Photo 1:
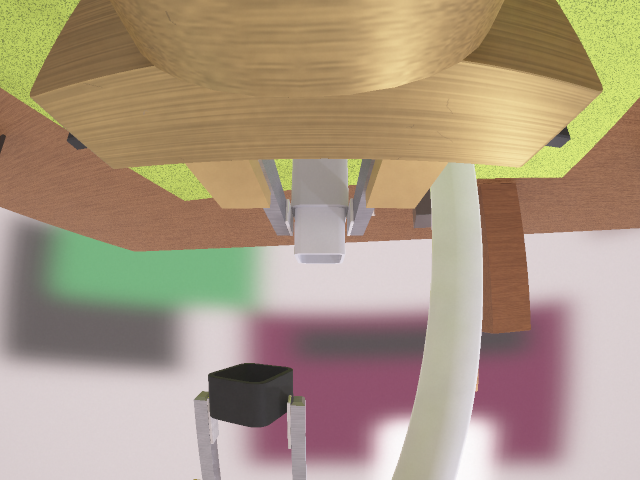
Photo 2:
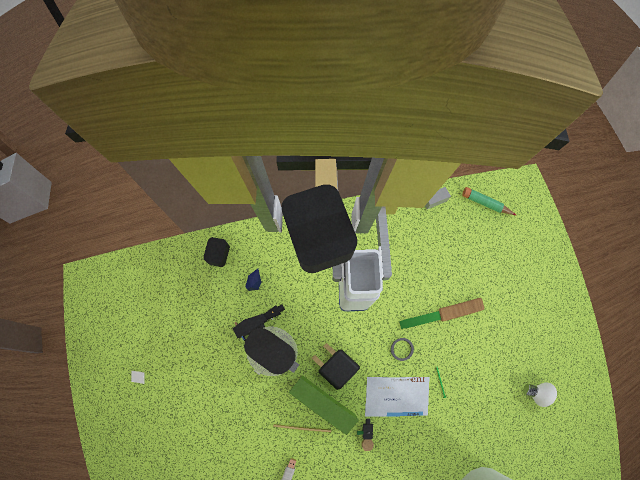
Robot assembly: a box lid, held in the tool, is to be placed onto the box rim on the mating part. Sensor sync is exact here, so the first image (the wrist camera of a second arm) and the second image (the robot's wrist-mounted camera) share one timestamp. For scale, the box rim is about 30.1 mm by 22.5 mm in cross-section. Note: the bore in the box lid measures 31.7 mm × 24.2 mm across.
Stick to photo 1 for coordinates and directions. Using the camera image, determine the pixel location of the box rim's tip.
(320, 259)

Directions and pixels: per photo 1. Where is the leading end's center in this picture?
(252, 371)

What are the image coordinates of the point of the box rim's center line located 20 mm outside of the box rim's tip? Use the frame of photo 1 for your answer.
(319, 301)

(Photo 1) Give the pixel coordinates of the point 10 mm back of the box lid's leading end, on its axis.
(252, 392)

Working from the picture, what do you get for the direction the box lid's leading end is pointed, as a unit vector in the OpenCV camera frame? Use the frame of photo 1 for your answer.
[0.00, -0.99, 0.16]

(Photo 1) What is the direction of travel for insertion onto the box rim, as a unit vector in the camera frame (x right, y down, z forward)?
[0.00, -0.98, 0.22]

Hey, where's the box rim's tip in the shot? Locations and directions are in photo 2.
(365, 271)

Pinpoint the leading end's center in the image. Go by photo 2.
(319, 235)

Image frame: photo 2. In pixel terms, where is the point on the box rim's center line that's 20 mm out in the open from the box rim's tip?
(369, 263)

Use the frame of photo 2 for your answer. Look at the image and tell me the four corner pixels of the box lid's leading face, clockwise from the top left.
(282, 212), (332, 196), (357, 258), (304, 276)

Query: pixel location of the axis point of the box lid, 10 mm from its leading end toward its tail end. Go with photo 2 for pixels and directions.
(318, 229)

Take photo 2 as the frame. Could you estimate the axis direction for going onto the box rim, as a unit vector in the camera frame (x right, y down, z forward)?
[-0.01, 0.33, 0.94]

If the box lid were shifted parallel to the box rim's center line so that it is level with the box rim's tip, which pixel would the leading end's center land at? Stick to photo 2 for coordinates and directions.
(319, 262)

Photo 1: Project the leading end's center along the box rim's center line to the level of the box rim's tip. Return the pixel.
(253, 256)

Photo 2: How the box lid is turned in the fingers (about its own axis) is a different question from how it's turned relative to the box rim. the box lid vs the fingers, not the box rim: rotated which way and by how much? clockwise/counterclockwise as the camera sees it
counterclockwise, 21°

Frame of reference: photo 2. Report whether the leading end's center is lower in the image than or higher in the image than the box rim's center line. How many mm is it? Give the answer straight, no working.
Higher, 6 mm

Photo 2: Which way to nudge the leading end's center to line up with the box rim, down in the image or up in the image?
Down

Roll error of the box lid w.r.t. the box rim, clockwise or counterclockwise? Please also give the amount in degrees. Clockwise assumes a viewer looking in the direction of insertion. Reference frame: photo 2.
Counterclockwise, 18 deg

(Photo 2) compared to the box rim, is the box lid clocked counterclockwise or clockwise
counterclockwise

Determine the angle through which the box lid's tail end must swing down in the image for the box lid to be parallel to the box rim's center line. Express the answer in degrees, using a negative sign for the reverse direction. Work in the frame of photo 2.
-3

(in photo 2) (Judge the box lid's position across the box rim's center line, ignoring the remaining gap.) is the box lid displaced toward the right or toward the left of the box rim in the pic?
toward the left

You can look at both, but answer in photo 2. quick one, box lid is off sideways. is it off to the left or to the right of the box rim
to the left
